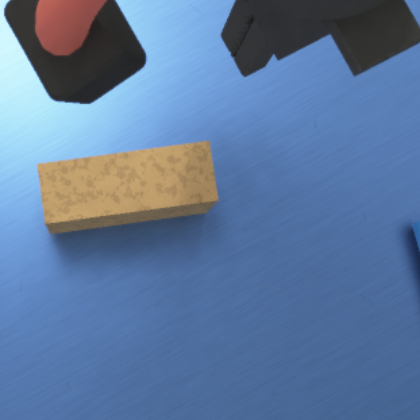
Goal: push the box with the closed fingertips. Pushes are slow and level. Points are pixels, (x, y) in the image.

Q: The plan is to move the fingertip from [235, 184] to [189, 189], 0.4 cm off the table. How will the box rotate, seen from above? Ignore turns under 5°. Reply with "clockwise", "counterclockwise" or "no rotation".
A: no rotation
